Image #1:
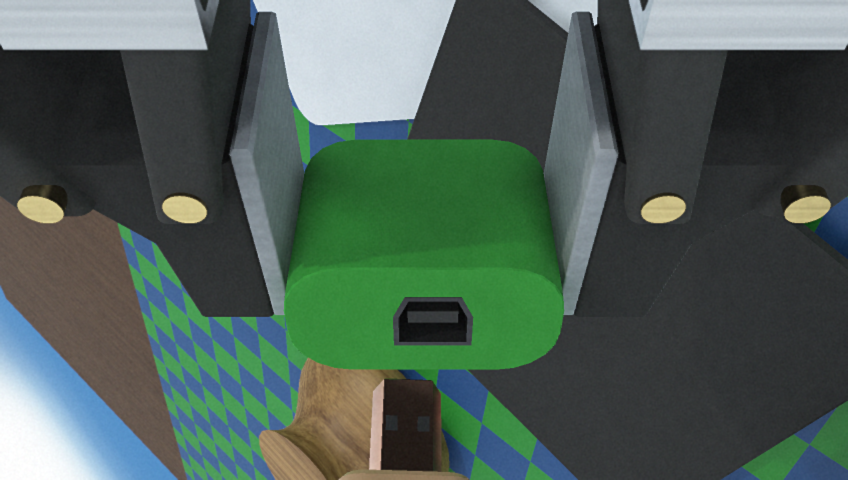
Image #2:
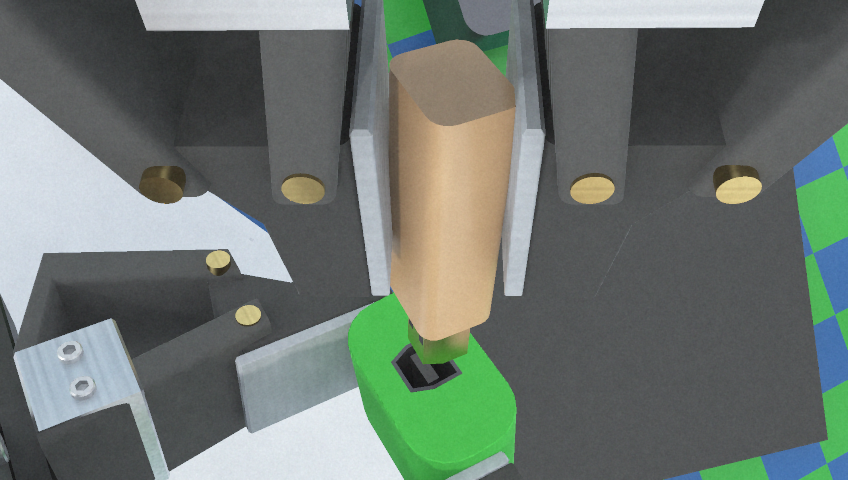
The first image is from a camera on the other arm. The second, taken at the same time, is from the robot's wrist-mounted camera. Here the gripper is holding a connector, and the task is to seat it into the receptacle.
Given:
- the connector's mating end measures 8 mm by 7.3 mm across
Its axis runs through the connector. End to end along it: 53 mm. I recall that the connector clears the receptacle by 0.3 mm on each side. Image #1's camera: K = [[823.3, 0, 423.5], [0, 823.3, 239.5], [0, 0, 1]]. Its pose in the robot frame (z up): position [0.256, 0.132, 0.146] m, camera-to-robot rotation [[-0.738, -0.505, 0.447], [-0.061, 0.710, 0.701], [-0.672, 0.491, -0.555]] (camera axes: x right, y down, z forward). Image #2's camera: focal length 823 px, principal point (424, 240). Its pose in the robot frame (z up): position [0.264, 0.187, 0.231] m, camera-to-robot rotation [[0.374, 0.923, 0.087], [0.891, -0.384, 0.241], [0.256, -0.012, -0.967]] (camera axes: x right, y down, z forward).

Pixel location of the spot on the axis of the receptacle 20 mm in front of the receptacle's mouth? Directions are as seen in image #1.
(434, 463)
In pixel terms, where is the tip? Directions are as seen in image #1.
(406, 393)
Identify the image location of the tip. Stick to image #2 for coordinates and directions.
(435, 343)
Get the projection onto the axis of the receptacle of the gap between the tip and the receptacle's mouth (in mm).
10.1 mm
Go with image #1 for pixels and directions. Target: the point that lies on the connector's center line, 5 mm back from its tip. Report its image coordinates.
(406, 432)
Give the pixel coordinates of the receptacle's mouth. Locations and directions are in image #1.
(432, 321)
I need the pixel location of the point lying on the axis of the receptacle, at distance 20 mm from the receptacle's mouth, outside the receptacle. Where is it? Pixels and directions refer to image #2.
(416, 298)
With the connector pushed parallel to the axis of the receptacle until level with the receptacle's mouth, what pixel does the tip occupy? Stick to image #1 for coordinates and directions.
(408, 326)
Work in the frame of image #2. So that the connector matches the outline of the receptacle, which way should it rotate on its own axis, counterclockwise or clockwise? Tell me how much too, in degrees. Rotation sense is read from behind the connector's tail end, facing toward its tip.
Counterclockwise, 4°
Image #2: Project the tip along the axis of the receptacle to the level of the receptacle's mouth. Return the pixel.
(438, 375)
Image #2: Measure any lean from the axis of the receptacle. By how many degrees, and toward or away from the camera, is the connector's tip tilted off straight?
2 degrees, toward the camera.
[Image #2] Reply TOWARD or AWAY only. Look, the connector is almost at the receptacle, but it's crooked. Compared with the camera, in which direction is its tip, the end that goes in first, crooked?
TOWARD
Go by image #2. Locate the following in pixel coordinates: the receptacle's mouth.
(424, 364)
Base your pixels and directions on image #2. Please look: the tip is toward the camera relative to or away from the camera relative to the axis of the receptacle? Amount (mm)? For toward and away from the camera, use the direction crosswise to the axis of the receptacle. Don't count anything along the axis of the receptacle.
Toward, 2.4 mm
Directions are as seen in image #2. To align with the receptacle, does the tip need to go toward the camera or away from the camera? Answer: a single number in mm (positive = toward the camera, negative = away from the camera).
-2.4
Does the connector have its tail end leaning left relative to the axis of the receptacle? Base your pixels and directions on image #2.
No
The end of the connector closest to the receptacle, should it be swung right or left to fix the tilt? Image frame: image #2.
It should be swung right.
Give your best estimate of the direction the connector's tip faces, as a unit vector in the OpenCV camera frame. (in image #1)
[0.00, -0.77, 0.63]
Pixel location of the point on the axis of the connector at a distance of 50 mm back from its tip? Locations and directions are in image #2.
(452, 97)
